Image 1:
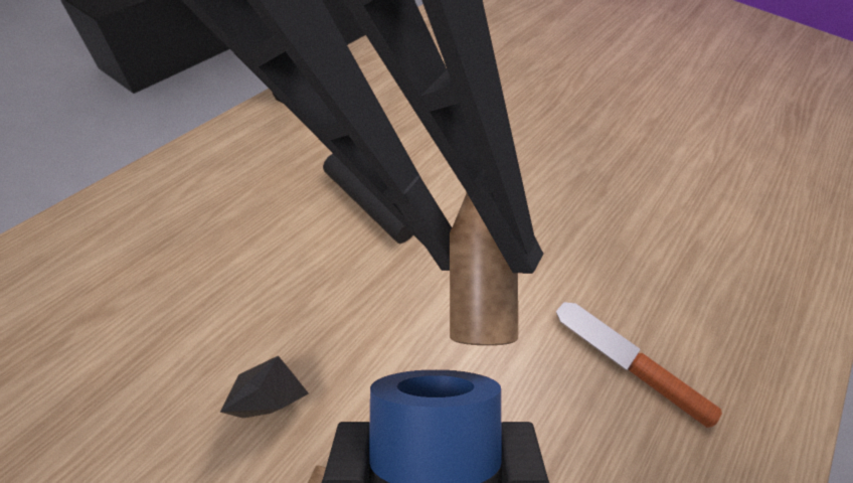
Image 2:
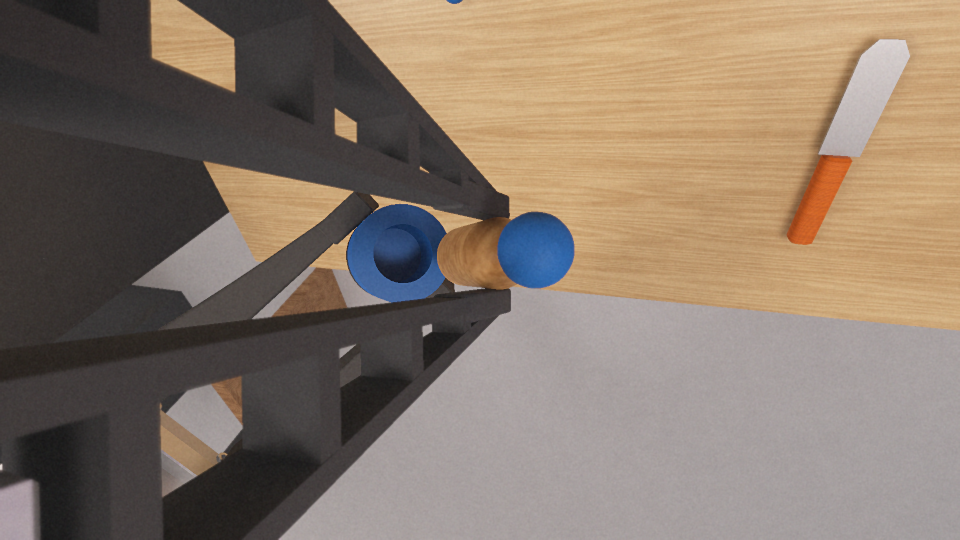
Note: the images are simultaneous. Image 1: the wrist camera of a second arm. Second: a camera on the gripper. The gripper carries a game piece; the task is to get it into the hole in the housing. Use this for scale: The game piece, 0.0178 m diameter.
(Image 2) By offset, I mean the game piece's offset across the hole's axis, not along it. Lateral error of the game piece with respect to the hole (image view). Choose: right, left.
Right
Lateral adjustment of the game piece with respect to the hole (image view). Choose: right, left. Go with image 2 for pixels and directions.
Left
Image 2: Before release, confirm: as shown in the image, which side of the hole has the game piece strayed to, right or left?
Right
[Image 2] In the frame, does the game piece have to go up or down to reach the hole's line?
It has to go up in the frame.
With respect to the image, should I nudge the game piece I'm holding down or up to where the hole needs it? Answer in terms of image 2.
up
